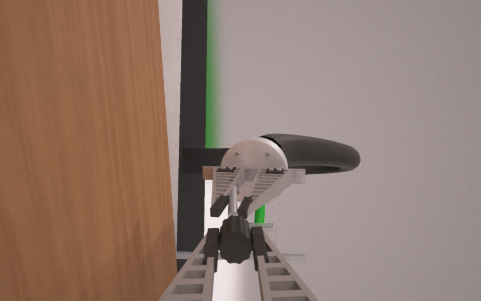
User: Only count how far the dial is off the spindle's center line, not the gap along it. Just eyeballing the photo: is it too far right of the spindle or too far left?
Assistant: It's too far right.
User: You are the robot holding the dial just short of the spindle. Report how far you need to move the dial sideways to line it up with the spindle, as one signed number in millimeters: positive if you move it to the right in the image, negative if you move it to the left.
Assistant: -1.4 mm
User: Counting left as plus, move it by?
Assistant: 1.4 mm
